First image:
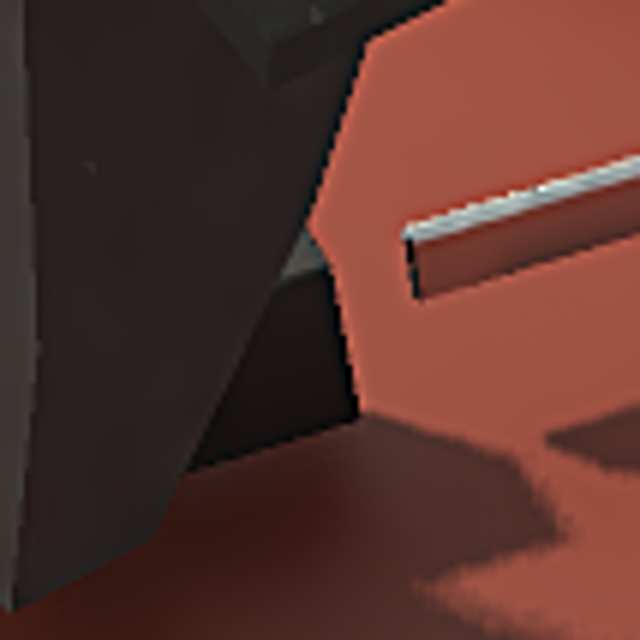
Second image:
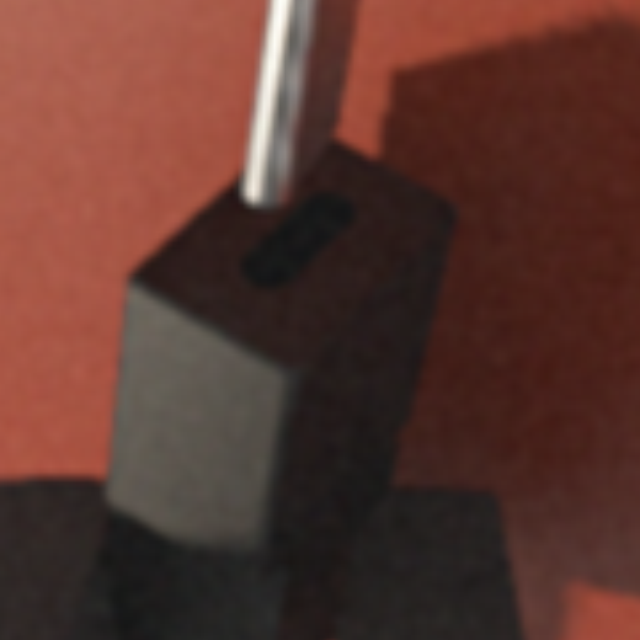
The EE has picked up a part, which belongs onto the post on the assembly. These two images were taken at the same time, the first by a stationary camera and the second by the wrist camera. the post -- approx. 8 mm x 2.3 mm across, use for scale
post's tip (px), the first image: (407, 266)
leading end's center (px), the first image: (329, 314)
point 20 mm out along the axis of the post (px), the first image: (187, 332)
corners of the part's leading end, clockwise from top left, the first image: (295, 205), (332, 264), (363, 423), (327, 363)
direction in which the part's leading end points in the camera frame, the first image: [0.92, -0.31, 0.22]
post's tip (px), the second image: (290, 162)
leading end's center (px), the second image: (299, 239)
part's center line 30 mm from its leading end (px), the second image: (240, 582)
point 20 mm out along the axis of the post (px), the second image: (248, 424)
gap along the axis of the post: 7.5 mm
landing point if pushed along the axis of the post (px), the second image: (317, 134)
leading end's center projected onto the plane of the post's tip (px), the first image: (411, 290)
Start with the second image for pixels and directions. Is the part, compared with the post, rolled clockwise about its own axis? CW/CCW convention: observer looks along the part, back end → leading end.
no
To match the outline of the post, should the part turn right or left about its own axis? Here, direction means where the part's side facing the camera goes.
right
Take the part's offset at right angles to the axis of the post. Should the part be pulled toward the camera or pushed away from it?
pulled
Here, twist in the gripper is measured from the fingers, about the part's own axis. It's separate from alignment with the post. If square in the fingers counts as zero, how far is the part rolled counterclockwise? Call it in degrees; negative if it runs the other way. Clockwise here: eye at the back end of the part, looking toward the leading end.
26
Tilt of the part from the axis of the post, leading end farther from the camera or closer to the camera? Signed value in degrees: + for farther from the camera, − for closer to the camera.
0
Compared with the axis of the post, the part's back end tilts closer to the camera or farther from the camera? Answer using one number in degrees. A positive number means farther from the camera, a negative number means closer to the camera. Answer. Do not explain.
0
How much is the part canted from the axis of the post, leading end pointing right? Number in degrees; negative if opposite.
0
